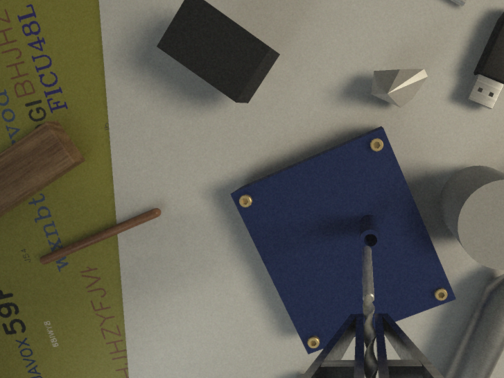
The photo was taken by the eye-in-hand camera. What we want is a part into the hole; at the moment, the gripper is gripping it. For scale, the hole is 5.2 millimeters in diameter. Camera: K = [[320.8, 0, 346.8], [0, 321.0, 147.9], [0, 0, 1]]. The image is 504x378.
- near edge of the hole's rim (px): [370, 234]

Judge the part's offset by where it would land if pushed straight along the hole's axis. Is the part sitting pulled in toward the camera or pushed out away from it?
Pushed out away from the camera, 2.1 mm.
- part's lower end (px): [366, 249]
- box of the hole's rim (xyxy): [363, 234, 377, 246]
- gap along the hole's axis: 3.4 mm
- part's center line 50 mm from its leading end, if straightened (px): [370, 345]
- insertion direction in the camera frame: [0.04, -0.12, 0.99]
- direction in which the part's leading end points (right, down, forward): [0.04, -0.26, 0.97]
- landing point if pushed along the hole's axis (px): [366, 245]
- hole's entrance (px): [370, 240]
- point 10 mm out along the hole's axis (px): [371, 251]

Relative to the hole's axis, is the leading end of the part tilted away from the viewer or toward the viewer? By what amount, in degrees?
toward, 8°

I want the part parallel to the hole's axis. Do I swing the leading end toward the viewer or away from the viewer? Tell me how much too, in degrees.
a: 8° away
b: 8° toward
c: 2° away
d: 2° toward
a
